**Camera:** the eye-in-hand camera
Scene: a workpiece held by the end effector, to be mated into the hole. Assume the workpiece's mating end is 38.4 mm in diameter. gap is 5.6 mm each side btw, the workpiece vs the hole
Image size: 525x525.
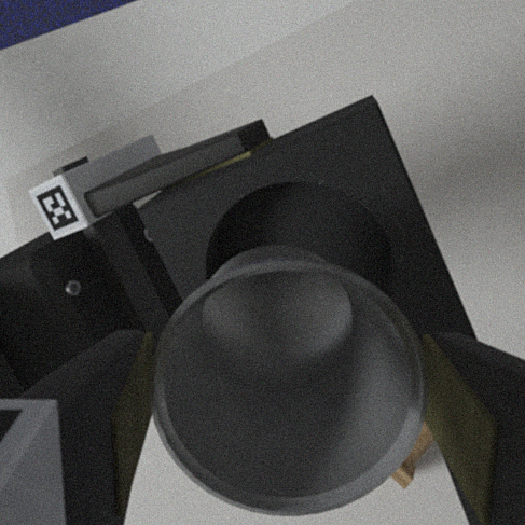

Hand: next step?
Tilt the workpiece's rear end 9 degrees to the left and 6 degrees away from the viewer, pivoting on its leading end. Move the workpiece 8.1 mm toward the viewer. Then push it straight in.

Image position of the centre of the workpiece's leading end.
[276, 320]

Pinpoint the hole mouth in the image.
[297, 273]

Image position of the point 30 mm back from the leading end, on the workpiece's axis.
[285, 382]

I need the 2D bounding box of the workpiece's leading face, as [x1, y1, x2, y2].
[198, 245, 355, 392]

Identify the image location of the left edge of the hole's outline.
[206, 252]

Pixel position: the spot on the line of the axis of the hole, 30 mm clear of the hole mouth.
[286, 326]

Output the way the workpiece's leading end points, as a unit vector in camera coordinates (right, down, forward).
[0.04, -0.19, 0.98]

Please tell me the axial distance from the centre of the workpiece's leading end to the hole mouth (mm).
12.7 mm

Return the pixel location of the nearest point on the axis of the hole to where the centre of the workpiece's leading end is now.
[293, 293]

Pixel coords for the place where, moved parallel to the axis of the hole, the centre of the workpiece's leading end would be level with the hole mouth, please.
[281, 299]
